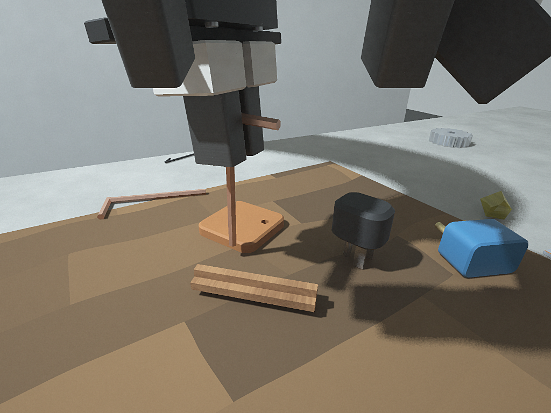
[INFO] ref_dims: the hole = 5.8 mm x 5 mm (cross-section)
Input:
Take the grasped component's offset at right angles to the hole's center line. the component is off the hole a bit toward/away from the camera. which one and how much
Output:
toward, 28 mm
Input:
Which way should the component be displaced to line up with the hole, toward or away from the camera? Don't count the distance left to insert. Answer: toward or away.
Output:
away
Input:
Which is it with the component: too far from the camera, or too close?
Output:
Too close to the camera, 28 mm.
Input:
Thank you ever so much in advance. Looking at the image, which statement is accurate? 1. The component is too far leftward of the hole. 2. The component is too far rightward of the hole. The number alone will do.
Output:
1
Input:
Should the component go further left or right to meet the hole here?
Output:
right
